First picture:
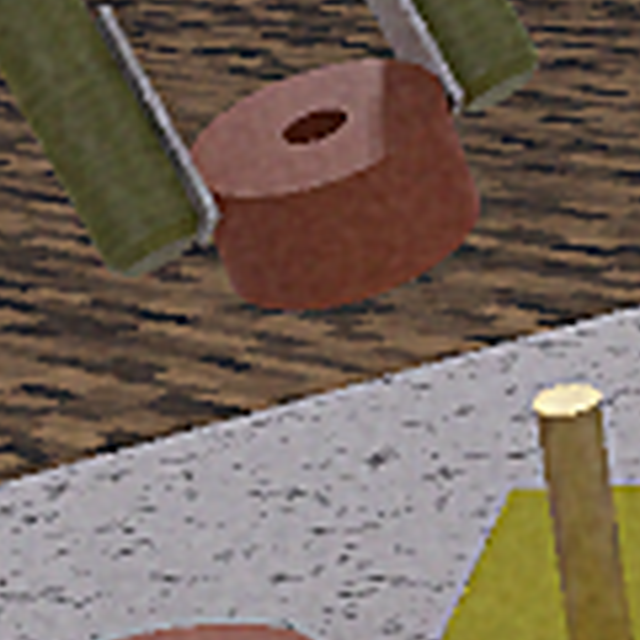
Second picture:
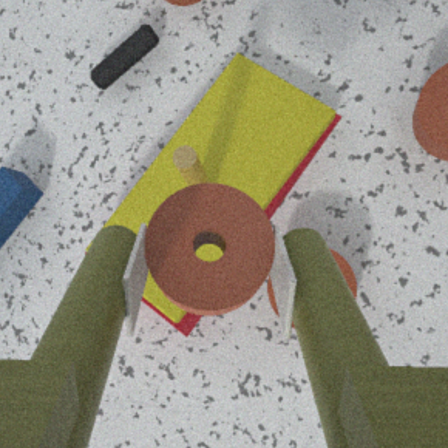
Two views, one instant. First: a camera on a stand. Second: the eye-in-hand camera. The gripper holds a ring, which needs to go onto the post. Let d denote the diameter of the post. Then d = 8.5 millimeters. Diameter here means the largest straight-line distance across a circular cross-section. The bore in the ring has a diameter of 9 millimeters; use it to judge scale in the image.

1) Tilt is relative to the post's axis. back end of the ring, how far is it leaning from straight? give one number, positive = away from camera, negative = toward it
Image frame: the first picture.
-4°
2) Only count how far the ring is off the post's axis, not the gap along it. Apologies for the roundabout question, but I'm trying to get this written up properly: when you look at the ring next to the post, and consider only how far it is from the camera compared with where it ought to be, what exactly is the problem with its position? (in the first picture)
It's too far from the camera
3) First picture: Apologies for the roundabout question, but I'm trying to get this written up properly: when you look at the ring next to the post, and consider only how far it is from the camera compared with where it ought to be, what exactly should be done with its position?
Move it closer to the camera
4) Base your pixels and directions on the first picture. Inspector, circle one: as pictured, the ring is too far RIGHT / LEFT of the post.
Left
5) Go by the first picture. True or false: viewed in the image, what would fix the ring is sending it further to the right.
True
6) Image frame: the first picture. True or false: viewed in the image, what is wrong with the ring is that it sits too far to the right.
False
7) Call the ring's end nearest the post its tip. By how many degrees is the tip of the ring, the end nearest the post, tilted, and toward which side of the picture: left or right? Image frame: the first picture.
9° to the right
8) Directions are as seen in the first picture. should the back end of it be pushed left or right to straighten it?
right
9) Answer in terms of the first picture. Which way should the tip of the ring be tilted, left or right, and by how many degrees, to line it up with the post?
Left, 9 degrees
